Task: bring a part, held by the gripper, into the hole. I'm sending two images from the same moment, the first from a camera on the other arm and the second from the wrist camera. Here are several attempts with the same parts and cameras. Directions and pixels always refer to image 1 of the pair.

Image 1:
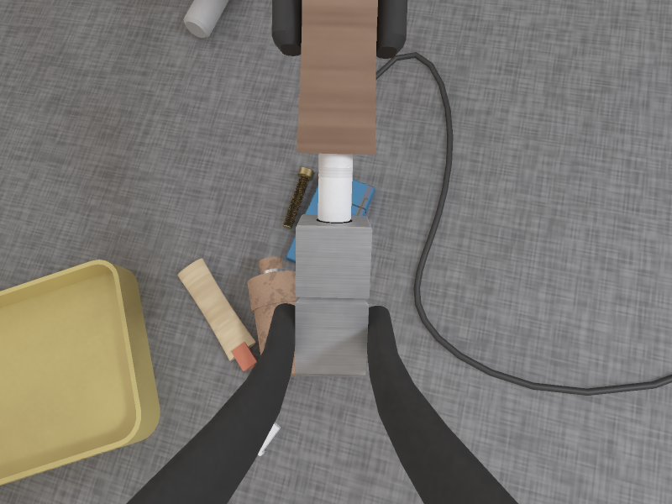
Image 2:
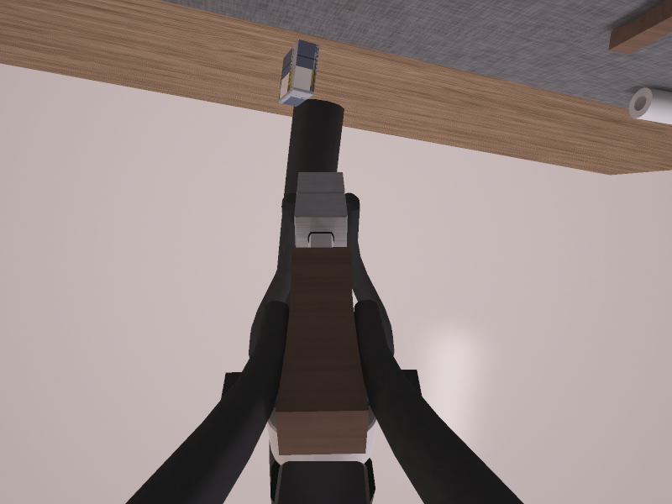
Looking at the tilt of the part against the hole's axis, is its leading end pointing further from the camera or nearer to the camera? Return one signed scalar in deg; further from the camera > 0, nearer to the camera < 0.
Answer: 0
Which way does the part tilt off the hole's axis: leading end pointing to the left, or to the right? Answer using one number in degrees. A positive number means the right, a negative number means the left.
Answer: 0
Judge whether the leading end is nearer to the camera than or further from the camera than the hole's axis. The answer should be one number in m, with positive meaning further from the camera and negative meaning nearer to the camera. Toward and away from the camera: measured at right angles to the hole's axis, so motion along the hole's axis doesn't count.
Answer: 0.000

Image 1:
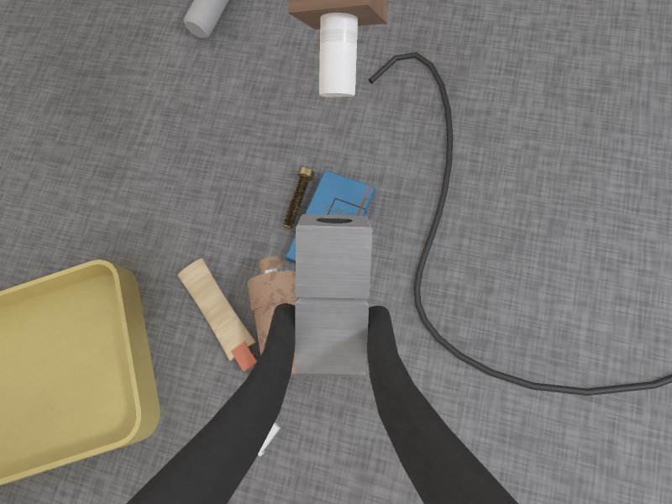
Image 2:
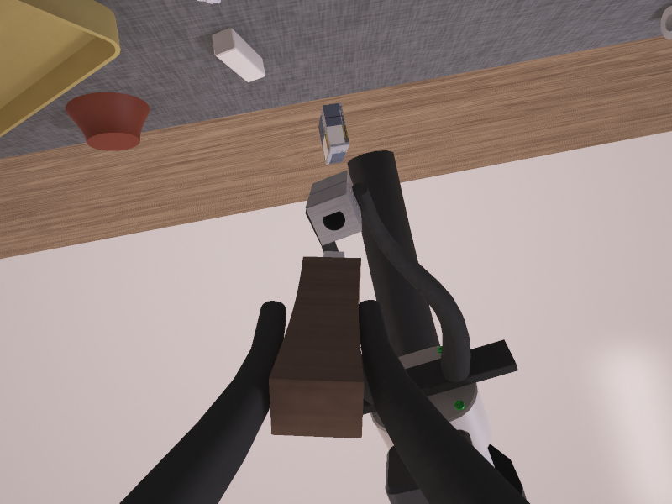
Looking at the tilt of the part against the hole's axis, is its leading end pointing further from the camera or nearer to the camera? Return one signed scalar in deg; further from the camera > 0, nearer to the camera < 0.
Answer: -2
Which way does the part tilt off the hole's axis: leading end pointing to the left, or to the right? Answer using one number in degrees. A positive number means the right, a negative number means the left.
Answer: 0
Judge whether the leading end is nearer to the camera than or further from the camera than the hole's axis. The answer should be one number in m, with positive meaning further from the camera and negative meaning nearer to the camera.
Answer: -0.003

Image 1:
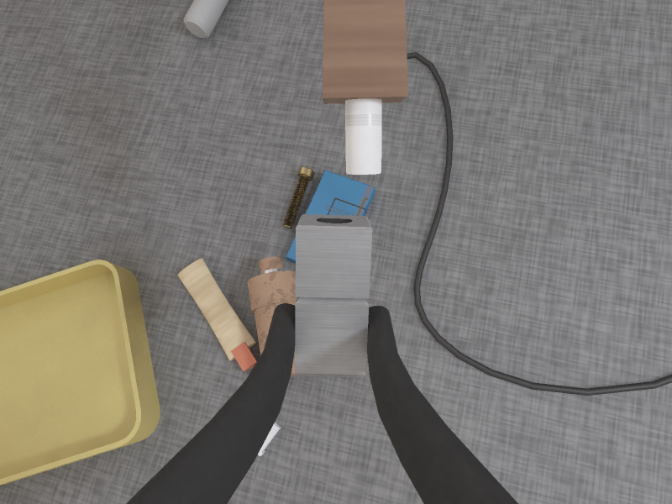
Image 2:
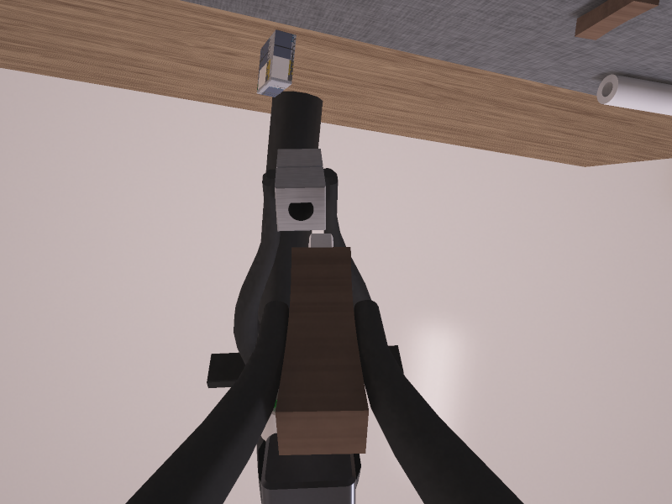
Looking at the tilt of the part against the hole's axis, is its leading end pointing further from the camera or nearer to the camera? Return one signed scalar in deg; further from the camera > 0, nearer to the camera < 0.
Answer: 0
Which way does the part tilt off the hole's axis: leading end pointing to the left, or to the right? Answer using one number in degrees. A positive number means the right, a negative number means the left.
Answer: 3
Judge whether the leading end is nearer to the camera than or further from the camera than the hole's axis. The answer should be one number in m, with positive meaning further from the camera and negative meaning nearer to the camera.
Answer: -0.004

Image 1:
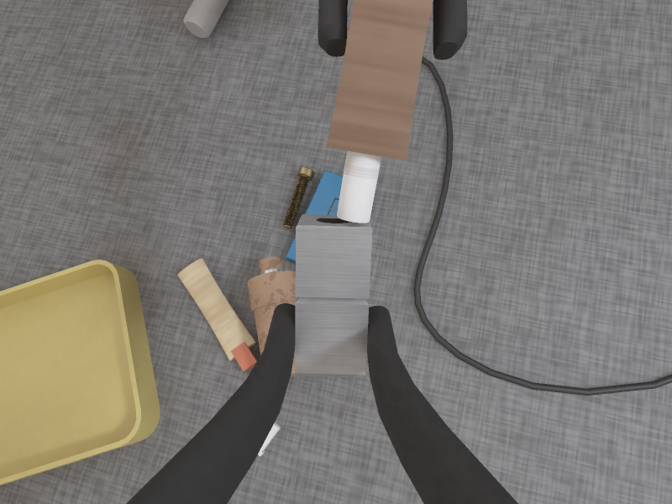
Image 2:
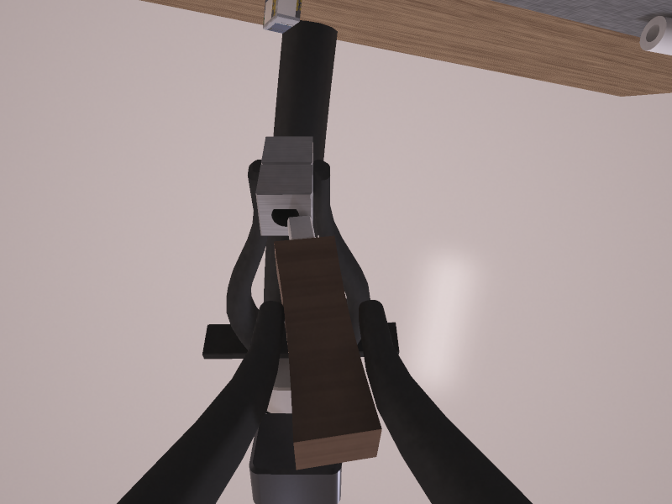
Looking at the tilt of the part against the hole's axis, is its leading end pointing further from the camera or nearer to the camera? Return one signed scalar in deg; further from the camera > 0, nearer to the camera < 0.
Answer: 1
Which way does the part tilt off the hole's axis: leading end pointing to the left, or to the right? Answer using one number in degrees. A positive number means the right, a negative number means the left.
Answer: -8
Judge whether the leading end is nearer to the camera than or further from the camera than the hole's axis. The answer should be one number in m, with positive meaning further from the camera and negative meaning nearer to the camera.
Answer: -0.002
